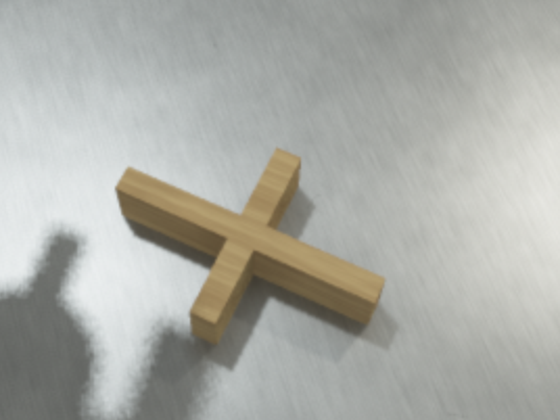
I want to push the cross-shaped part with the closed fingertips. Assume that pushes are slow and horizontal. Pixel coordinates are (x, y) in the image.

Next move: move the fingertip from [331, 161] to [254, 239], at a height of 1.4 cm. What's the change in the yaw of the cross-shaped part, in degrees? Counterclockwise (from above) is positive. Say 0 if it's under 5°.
13
